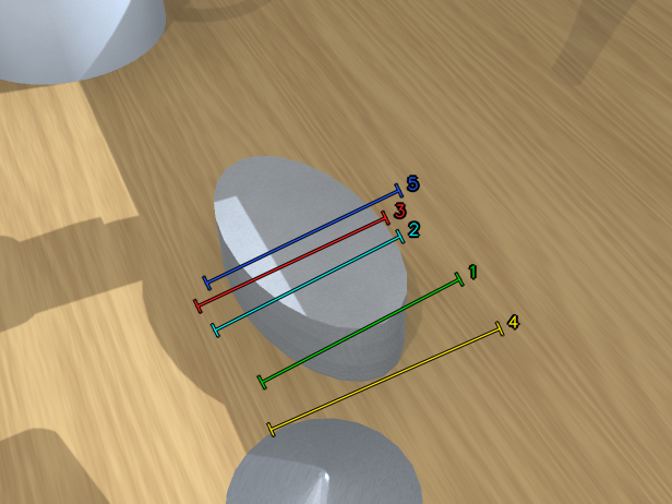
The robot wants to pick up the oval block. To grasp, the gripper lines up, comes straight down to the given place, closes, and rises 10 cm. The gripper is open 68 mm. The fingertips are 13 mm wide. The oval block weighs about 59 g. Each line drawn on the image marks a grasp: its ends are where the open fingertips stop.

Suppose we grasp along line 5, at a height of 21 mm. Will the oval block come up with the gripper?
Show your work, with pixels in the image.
Open fingertips: (206, 283) and (398, 190)
Way in: clear.
The fingers overlap it by 3 mm from their tips.
Width at the pads: 43 mm
Once gripped, the pads press on it head-on.
Weight: about 59 g
Center of mass: (307, 261), 2 mm horizontally from the middle of where it's gripped
The pads can hold that.
Answer: Yes.
